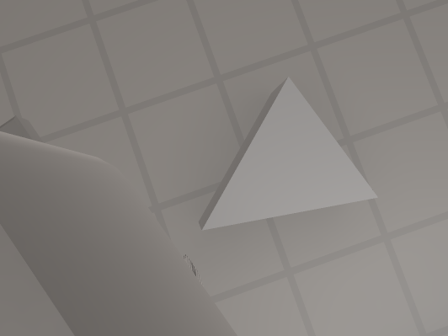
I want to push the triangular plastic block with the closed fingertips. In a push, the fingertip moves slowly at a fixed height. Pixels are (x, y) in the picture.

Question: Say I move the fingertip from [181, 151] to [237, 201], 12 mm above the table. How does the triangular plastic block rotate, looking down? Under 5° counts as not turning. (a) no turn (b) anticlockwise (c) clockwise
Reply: b
